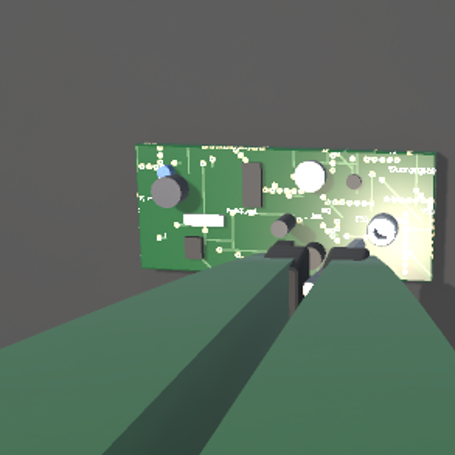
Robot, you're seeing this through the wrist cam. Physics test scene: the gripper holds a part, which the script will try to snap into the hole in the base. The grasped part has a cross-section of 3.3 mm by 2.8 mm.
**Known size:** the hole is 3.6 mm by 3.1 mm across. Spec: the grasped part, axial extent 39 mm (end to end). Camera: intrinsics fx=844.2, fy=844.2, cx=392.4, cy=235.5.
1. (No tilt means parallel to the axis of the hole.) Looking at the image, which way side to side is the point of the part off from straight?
Right
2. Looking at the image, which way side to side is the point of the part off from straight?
Right
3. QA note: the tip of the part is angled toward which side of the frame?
Right
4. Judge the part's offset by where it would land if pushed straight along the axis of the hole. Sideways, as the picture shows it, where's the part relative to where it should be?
Too far left
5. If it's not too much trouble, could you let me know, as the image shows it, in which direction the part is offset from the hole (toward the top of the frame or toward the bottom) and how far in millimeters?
Toward the bottom of the frame, 2.0 mm
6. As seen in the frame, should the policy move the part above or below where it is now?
Above
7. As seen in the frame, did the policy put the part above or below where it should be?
Below
